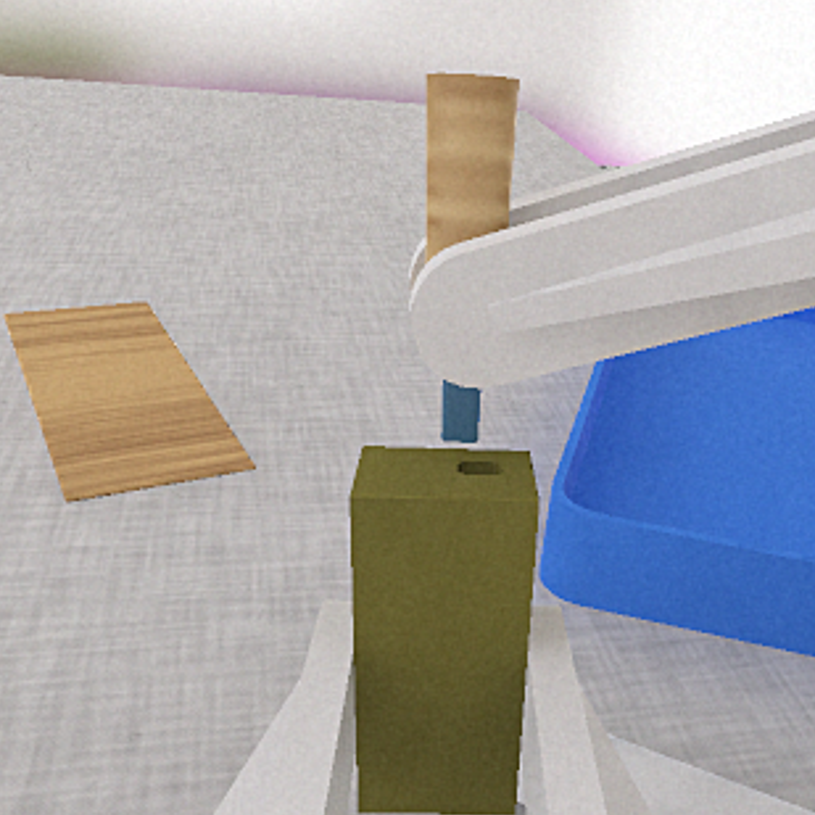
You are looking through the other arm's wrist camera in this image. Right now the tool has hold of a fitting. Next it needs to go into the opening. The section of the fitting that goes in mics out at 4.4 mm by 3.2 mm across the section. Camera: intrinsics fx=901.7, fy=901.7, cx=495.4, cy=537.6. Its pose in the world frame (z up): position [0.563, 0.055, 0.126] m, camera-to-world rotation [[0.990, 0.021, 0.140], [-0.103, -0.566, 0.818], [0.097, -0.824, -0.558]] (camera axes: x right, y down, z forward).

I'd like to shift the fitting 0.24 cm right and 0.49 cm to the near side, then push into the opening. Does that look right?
Not yet. Swing the fitting's rear end 3° to the near side, pivoting on its tip. Then make that move, and slide it straight in.

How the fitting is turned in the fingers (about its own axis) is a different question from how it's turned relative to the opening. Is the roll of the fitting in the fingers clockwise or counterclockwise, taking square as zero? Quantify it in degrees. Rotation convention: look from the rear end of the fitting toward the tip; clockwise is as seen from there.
Unclear from this view: somewhere between 31° clockwise and 3° counterclockwise. A closer look or another angle would help.

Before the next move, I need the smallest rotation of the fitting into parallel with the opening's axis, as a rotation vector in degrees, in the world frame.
[3, 0, 0]

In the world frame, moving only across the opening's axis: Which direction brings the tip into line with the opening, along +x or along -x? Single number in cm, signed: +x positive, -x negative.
+0.19

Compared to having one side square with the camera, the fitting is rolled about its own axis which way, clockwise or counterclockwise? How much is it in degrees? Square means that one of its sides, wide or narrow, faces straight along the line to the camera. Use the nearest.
Hard to tell from this view: somewhere between 21° clockwise and 12° counterclockwise. I'd look again from closer, or from another side.

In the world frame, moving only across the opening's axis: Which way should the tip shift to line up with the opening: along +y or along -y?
-y

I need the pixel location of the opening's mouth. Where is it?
[479, 468]

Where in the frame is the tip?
[459, 438]

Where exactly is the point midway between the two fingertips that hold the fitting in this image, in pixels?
[415, 314]

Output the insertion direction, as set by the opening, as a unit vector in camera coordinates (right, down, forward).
[-0.05, 0.89, 0.45]

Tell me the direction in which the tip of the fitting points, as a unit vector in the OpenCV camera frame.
[-0.05, 0.92, 0.40]

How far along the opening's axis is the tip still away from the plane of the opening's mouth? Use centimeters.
0.16 cm

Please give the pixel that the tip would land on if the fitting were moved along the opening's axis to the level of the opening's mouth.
[459, 451]

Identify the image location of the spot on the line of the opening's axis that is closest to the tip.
[480, 454]

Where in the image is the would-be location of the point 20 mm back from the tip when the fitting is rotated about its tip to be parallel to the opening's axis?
[465, 263]

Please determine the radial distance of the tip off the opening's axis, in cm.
0.55 cm

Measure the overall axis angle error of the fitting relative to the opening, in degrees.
3°
